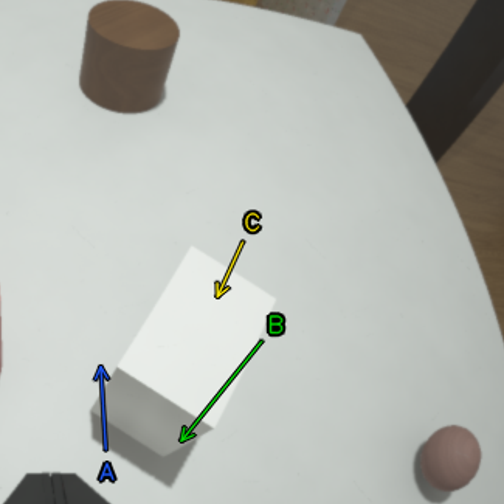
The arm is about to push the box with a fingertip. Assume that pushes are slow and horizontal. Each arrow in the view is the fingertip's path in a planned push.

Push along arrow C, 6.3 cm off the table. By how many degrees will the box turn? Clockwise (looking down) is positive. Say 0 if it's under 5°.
0
